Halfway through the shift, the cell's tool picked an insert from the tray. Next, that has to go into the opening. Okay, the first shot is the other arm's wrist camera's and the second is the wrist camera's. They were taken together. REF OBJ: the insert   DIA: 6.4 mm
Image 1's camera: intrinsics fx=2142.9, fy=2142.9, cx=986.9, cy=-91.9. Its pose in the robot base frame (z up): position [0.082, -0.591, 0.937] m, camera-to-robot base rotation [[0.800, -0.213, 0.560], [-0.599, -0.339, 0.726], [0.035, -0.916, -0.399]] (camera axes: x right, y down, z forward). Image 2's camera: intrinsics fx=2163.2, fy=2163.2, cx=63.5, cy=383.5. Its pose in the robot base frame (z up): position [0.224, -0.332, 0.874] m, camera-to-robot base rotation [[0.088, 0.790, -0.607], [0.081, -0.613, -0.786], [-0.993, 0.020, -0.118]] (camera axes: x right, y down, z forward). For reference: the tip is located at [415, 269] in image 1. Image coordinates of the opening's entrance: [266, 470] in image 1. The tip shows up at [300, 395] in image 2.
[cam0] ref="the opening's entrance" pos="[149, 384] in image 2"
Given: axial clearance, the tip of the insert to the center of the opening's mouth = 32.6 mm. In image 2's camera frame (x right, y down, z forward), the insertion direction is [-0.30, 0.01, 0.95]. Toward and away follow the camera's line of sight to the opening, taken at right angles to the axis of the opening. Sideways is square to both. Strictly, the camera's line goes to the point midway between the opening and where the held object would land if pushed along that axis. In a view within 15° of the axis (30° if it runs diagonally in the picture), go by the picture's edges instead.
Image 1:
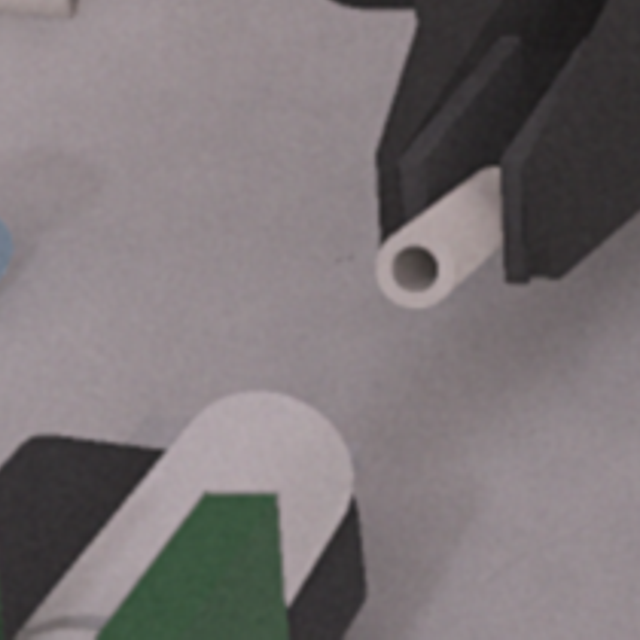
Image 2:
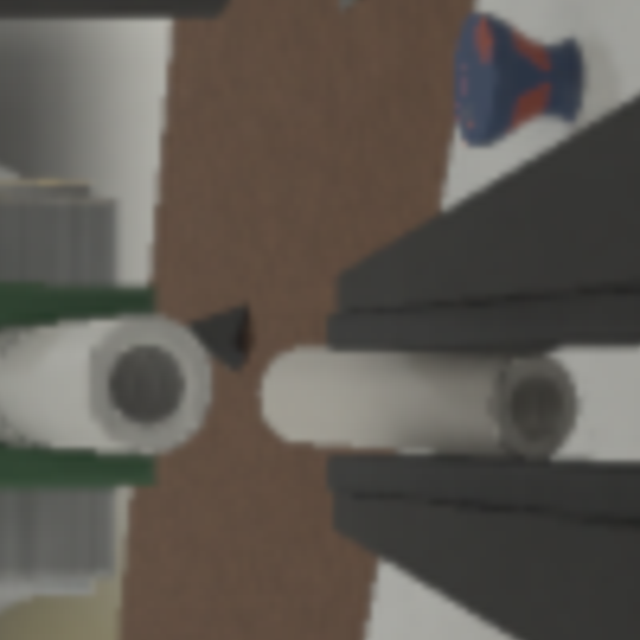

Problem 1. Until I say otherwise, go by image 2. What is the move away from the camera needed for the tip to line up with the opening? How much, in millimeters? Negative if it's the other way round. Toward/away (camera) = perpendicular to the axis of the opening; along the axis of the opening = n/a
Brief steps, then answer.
Image 2: tip at [300, 395], opening at [149, 384]
Image 1: tip at [415, 269], opening at [266, 470]
Let g be the gap along the axis, d the offset away from image 2's camera, and s the offset downward in image 2
s ≈ 1.0 mm
In image 2 it looks 10.4 mm out along the axis: 0.34 g + 0.94 d - 0.01 s = 10.4
In image 1 it looks 18.6 mm out along the axis: 0.54 g - 0.7 d + 0.48 s = 18.6
Solving: g = 32.6 mm, d = -0.7 mm
Answer: 0.7
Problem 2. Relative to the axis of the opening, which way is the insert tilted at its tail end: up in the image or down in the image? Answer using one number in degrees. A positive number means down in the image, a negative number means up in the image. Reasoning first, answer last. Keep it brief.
Tip at [300, 395]
20 mm back along its center line: [476, 403]
If it were straight, that would be at [435, 395]
The difference has a component of 8.9 px down in the image
At about 16.54 px/mm, that's 8.9 / 16.54 = 0.5 mm
Its tail end leans asin(0.5 / 20) = 1° that way, so its tip points up in the image
Answer: 1
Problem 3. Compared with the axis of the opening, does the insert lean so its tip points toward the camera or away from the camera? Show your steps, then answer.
If it were straight, the insert would be seen about 24° from end-on
It's seen about 32° from end-on
Its tail end leans 32 - 24 = 8° away from the camera, so its tip points toward the camera
Answer: Toward
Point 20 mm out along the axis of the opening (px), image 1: [357, 343]
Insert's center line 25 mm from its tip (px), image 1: [496, 203]
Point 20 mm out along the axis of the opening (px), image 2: [241, 382]
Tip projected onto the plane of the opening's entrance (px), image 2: [141, 396]
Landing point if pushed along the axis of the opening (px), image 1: [281, 460]
